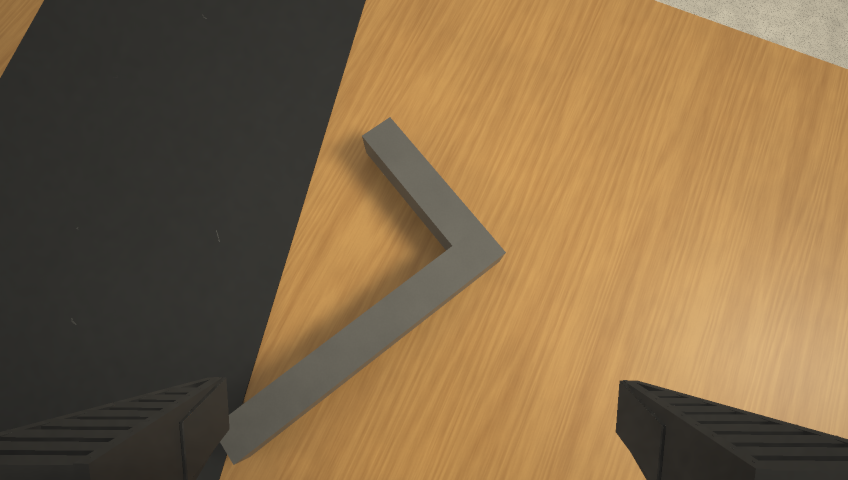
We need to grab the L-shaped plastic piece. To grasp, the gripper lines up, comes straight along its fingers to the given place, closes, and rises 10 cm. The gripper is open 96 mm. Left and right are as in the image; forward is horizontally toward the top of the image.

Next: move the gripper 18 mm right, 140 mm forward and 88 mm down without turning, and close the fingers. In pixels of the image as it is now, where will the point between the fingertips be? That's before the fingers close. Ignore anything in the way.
(457, 111)

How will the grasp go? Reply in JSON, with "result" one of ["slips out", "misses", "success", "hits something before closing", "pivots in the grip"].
{"result": "misses"}

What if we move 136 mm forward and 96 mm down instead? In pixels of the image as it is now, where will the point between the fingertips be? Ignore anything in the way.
(423, 124)

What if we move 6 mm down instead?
(422, 403)
